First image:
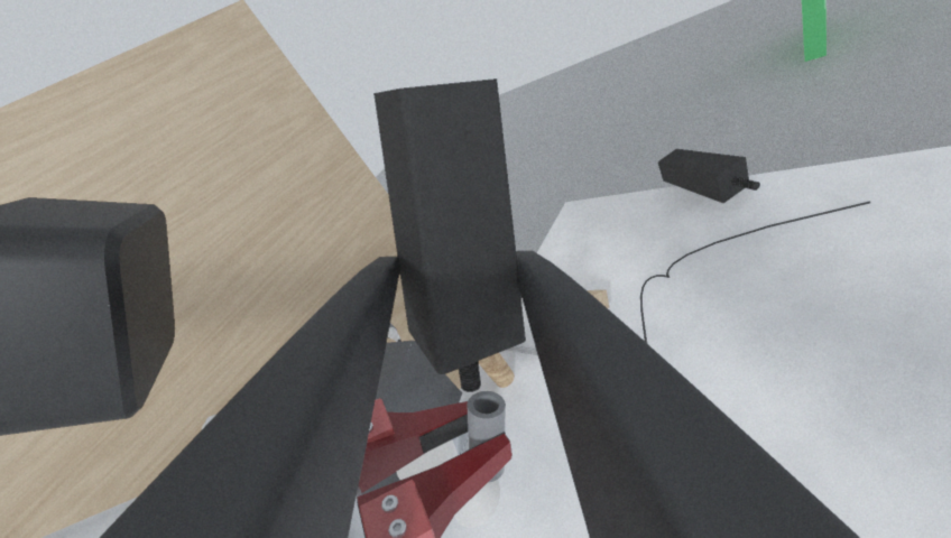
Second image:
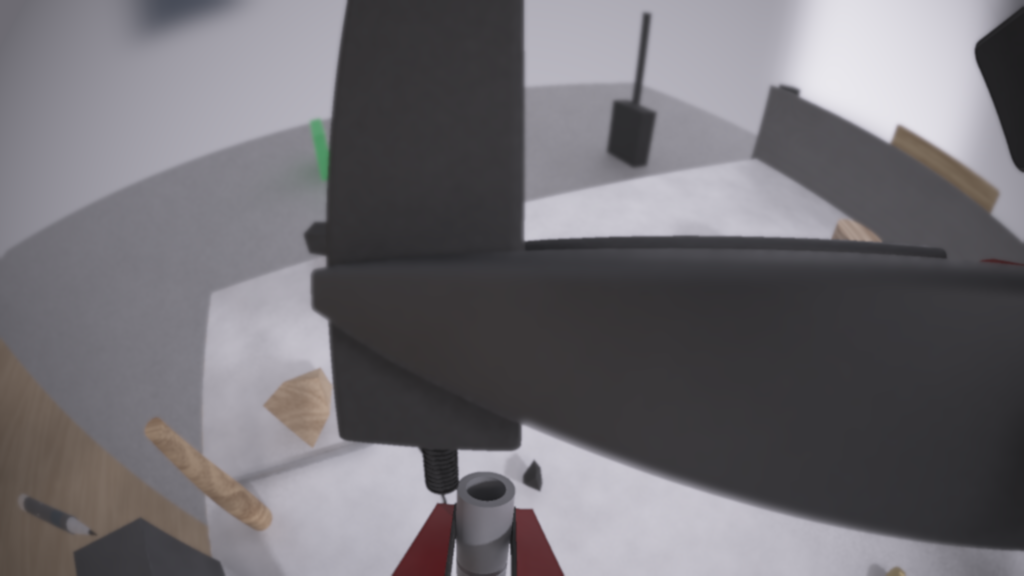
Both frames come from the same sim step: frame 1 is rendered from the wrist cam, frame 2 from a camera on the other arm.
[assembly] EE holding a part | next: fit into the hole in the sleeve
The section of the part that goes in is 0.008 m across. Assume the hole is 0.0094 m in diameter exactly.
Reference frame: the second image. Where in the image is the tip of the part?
(442, 484)
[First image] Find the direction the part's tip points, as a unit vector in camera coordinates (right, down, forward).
[0.10, 0.90, 0.41]
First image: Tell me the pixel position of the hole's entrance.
(486, 404)
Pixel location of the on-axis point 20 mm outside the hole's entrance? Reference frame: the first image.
(485, 358)
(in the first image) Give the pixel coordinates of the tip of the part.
(471, 385)
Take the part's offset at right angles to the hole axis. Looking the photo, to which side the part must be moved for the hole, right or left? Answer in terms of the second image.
Right
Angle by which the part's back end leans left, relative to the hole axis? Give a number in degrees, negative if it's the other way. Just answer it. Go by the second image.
2.1
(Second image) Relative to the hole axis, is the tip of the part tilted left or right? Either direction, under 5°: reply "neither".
neither
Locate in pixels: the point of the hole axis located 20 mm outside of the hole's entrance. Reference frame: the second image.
(490, 415)
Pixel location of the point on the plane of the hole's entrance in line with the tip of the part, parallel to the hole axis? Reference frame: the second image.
(442, 488)
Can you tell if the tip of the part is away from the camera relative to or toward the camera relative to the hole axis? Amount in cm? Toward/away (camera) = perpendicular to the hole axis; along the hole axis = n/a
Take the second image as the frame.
0.05 cm toward
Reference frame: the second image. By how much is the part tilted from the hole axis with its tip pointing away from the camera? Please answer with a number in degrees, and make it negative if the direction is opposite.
3.8
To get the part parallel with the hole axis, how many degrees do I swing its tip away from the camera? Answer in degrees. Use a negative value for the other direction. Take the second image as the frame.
-3.8
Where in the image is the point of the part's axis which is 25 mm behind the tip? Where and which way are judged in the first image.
(463, 329)
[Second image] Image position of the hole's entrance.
(486, 488)
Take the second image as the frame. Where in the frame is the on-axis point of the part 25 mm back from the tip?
(437, 391)
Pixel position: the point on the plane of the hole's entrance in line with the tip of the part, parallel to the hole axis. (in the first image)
(471, 388)
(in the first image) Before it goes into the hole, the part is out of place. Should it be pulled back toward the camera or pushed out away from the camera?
Pulled back
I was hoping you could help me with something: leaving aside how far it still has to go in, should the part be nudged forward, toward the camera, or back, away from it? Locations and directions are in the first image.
forward
